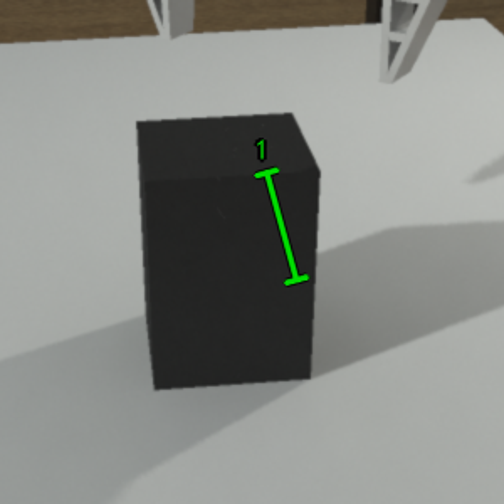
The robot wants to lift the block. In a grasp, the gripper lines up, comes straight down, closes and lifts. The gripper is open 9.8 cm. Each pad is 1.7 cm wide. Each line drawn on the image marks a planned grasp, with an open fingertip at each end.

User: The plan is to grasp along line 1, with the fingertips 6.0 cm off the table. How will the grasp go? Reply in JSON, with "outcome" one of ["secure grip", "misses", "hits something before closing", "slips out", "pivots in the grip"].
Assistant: {"outcome": "secure grip"}
